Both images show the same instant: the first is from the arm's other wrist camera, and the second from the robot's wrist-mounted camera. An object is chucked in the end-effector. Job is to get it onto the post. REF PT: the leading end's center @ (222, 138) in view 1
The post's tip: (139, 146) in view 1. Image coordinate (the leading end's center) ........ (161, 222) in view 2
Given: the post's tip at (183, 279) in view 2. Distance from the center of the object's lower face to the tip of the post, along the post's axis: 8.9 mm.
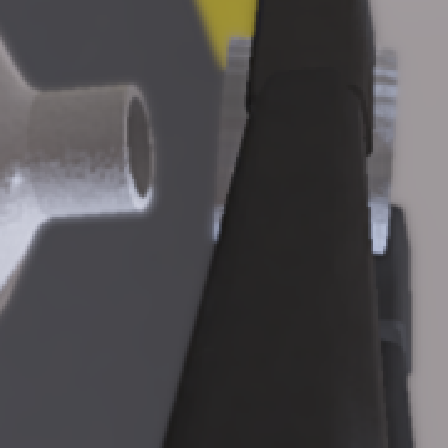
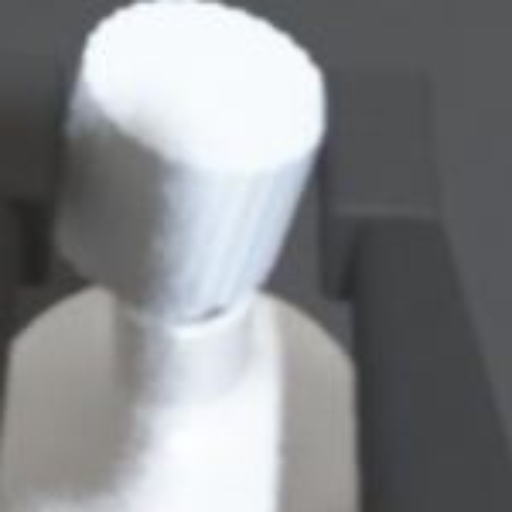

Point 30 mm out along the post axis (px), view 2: (194, 13)
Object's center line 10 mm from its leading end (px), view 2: (189, 137)
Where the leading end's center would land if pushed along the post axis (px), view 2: (158, 296)
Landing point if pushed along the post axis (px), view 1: (132, 145)
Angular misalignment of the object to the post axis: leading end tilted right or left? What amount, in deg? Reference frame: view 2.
12° left
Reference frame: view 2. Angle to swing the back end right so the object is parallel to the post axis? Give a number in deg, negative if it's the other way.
-12
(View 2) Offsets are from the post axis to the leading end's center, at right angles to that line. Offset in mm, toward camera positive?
2 mm
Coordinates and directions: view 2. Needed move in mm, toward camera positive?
-2 mm
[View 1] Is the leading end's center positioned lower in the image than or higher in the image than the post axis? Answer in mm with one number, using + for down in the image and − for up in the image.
0
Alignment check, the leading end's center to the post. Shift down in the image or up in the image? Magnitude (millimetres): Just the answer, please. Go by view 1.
0 mm
